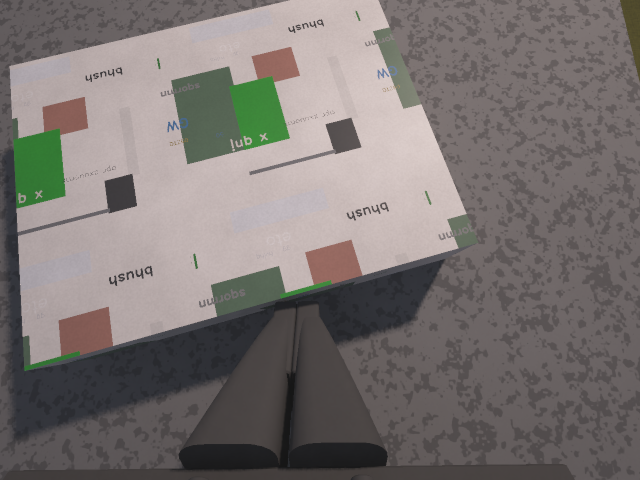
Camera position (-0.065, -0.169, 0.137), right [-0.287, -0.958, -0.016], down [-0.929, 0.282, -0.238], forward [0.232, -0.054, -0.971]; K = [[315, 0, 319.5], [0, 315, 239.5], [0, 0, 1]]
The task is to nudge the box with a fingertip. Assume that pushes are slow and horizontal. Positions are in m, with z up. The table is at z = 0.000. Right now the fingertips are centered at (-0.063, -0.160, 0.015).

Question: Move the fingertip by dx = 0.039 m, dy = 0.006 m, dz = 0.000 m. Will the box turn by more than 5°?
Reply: No
